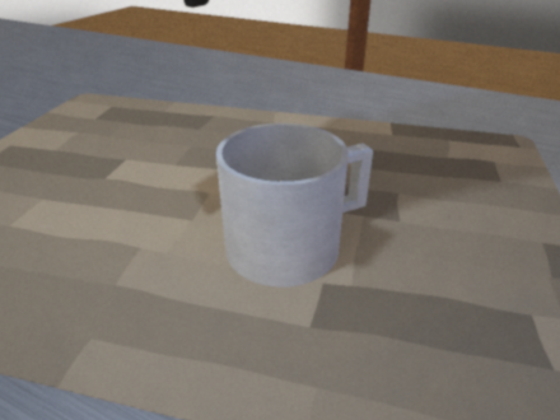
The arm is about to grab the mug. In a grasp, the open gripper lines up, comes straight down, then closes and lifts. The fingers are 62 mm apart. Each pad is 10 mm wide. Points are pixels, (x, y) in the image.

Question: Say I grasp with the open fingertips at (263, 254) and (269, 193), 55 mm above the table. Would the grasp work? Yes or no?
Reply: Yes
